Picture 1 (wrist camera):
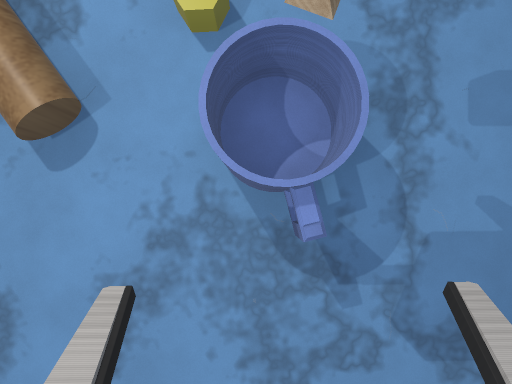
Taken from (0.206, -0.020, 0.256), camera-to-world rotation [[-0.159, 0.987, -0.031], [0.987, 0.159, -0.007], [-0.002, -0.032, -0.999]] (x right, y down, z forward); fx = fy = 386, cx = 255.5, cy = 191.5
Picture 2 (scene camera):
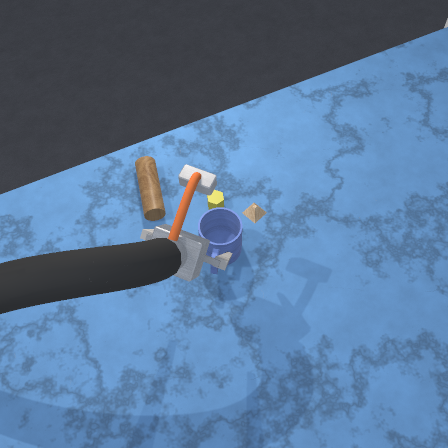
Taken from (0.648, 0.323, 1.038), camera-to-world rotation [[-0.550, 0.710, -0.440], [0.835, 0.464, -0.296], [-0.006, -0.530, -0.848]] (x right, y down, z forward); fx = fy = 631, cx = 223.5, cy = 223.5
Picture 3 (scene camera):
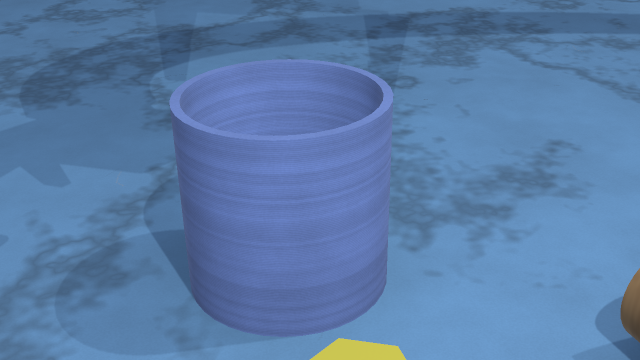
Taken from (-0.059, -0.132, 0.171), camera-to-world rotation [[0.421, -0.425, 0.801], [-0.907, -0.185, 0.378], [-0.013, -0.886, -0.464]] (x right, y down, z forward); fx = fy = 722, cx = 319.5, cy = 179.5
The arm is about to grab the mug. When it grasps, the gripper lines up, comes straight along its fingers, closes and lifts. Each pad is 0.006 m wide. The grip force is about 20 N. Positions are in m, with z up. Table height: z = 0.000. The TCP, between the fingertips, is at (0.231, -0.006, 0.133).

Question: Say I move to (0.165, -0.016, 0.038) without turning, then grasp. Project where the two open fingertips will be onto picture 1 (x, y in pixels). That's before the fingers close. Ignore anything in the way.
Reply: (189, 136) and (362, 133)

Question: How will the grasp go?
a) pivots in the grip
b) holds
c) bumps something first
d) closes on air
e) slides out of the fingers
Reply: b

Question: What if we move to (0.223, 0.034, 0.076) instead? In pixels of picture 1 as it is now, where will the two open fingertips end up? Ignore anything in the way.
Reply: (262, 260) and (473, 257)

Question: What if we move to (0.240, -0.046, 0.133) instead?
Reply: (4, 299) and (314, 296)

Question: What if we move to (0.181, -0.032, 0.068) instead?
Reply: (141, 150) and (341, 147)

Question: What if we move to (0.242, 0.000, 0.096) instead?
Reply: (173, 298) and (411, 296)

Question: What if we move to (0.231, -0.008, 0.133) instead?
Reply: (129, 289) and (438, 285)
